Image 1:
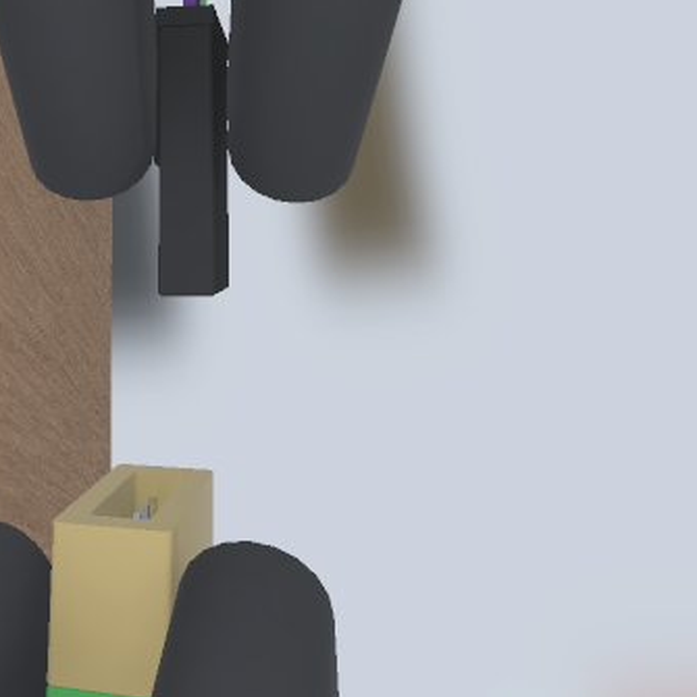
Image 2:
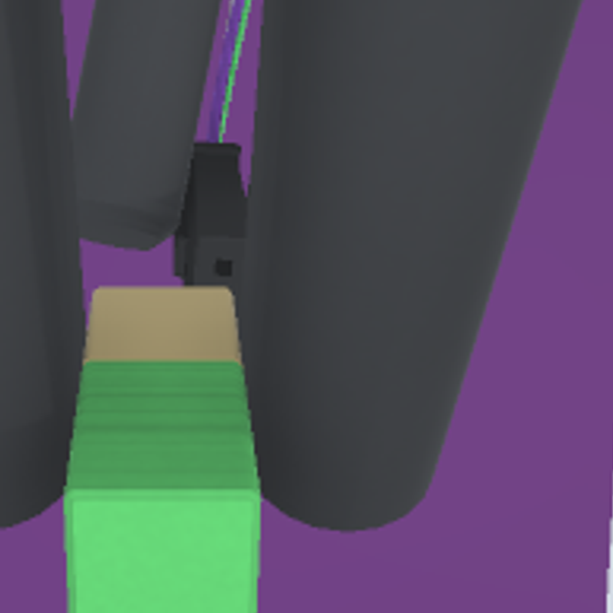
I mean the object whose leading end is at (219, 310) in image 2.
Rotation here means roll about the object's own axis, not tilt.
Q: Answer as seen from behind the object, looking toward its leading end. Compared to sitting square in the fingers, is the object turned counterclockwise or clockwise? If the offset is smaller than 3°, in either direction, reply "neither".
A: Clockwise
